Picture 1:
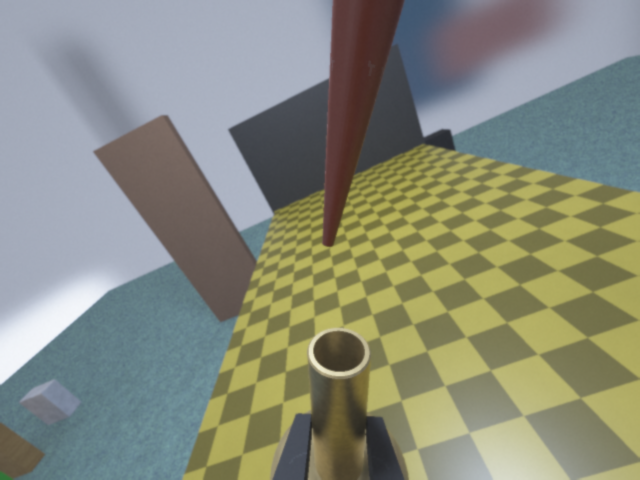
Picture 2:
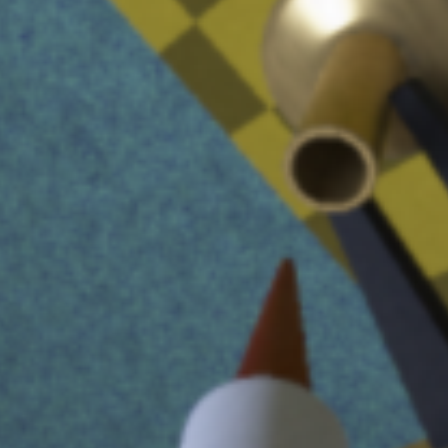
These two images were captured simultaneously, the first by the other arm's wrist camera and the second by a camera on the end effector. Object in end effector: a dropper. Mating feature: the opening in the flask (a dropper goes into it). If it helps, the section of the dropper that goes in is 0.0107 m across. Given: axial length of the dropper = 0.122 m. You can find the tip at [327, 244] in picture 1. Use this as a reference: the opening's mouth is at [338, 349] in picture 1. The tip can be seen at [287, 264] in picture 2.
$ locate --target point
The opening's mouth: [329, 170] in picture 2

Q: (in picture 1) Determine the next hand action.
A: Tilt the dropper's back end 9 degrees to the left, pivoting on its tip. Move the dropper 2.0 mm to the right. Then push it straight in.
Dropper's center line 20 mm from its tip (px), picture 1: [346, 129]
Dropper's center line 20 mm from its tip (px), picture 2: [279, 334]
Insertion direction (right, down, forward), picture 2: [0.31, -0.36, 0.88]
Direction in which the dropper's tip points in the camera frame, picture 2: [0.18, -0.29, 0.94]
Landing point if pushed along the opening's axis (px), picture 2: [320, 178]
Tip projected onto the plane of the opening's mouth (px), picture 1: [329, 351]
